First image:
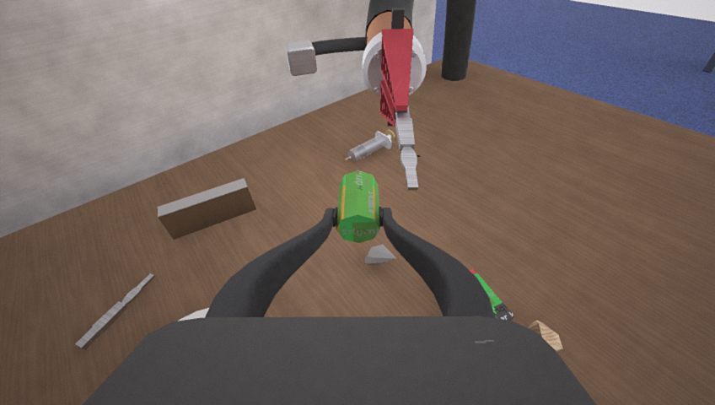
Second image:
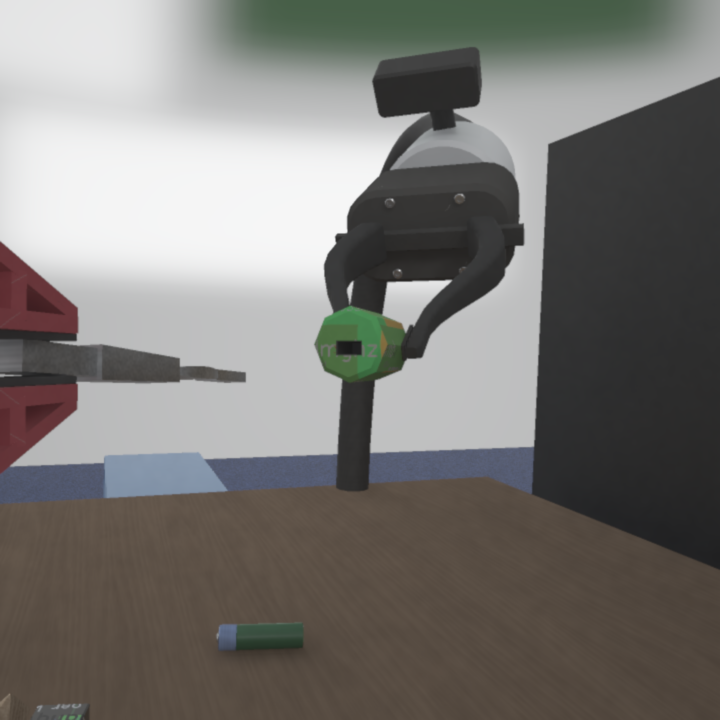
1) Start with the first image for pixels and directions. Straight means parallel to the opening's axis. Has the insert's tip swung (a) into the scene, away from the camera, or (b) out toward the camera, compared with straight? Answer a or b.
a

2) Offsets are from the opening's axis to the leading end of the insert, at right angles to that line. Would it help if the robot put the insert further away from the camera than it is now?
No

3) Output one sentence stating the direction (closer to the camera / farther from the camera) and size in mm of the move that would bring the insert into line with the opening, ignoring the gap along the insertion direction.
Move it 12 mm closer to the camera.

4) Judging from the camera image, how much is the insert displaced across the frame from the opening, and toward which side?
34 mm toward the right

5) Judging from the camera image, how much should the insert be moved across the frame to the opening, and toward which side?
34 mm toward the left

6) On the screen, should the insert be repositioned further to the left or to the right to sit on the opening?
It should be repositioned further to the left.
